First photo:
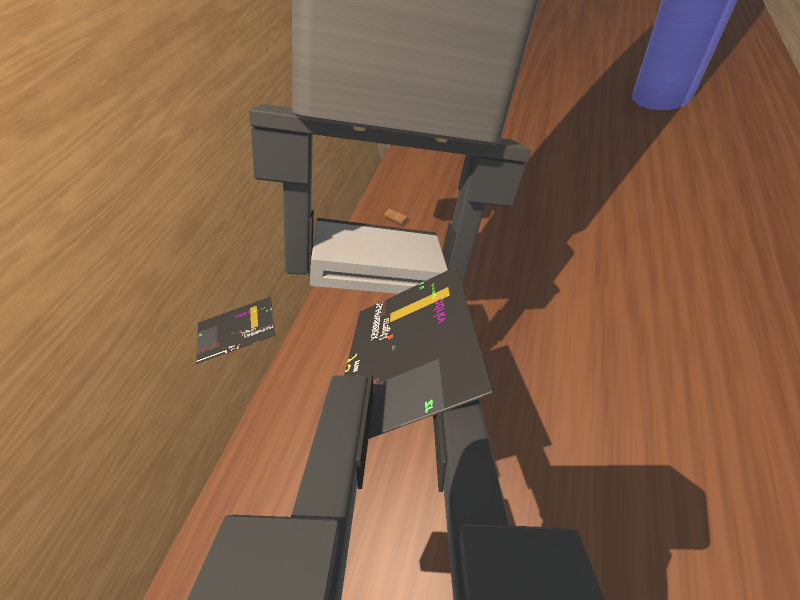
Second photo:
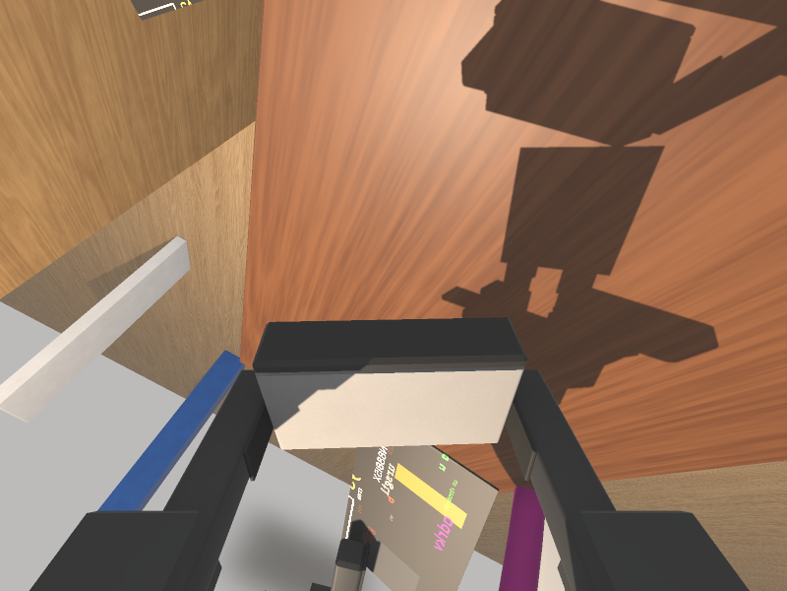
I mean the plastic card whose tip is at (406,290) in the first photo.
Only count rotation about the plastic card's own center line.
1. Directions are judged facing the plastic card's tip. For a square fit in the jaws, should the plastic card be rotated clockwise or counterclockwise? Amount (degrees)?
29 deg counterclockwise
